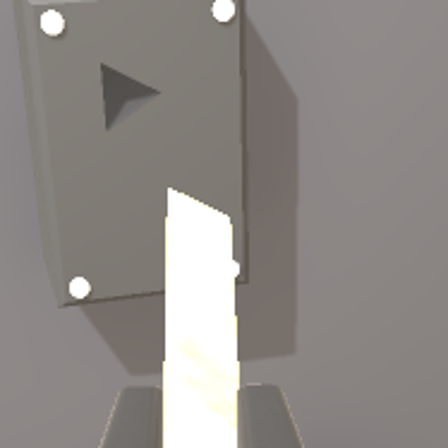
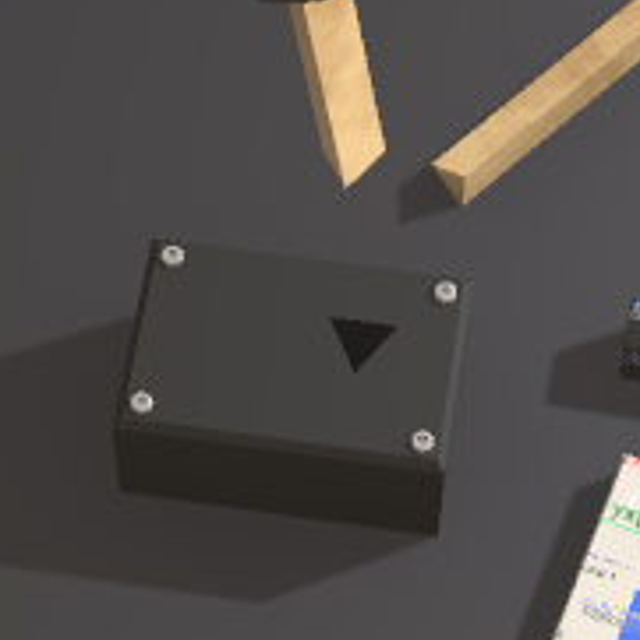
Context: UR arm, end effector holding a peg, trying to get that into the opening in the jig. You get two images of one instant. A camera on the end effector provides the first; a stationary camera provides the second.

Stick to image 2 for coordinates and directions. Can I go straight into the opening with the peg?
No. Swing the peg's rear end 11° right and 14° closer to the camera, pivoting on its tip. Move the peg 3 mm right. Then slide it straight in.
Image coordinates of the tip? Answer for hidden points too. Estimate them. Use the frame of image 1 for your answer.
[189, 216]
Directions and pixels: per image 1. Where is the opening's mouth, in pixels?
[123, 96]
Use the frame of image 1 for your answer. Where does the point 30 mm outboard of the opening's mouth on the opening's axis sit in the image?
[148, 136]
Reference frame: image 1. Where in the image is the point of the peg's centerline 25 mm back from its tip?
[189, 306]
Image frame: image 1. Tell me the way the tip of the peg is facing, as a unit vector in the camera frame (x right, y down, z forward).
[-0.03, -0.71, 0.70]
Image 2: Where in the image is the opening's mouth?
[360, 338]
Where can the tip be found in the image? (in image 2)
[351, 165]
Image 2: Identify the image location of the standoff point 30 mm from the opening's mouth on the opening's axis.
[364, 265]
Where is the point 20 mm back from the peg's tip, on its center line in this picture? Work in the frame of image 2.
[334, 86]
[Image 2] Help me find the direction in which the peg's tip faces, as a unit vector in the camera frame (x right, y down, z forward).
[0.19, 0.65, 0.73]
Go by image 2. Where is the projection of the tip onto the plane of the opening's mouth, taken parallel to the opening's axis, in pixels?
[345, 336]
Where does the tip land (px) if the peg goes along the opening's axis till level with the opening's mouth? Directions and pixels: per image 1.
[124, 111]
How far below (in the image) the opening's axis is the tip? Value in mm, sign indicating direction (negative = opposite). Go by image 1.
3
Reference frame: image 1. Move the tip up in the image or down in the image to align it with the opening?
up
